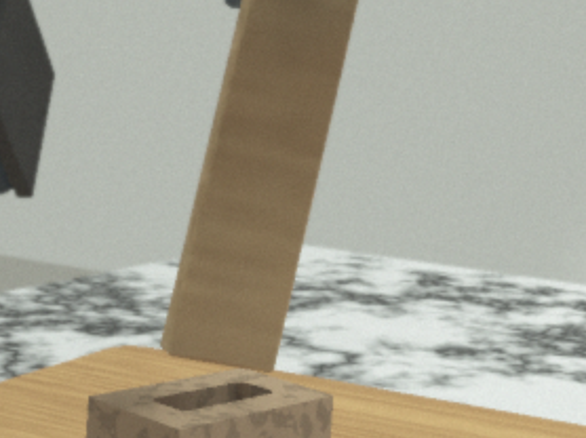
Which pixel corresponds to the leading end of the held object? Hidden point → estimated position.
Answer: (216, 361)

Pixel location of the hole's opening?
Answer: (214, 395)

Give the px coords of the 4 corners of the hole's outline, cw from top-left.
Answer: (148, 399), (241, 381), (277, 392), (183, 411)

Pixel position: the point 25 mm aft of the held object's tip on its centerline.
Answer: (255, 191)

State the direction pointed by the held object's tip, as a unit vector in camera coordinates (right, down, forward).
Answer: [-0.22, 0.97, -0.09]

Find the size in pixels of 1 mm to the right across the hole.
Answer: 7.0

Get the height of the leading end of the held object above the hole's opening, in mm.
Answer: 5

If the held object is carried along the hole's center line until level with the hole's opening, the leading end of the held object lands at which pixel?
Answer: (214, 395)

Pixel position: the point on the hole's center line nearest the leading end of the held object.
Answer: (216, 361)

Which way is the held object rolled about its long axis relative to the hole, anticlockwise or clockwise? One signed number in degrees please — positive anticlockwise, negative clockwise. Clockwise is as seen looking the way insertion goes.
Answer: -27.3

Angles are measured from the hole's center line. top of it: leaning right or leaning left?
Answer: right

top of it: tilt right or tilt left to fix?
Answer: left

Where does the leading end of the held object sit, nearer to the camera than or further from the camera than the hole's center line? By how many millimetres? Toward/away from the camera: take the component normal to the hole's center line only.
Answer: 0 mm

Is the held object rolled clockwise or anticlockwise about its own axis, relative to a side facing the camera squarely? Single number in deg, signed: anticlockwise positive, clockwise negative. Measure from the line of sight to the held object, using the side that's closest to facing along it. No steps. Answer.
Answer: 18.1

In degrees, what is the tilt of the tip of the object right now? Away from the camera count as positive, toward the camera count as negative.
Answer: -5.4°

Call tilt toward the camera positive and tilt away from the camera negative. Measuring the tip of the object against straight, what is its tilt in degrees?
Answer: +5.4°
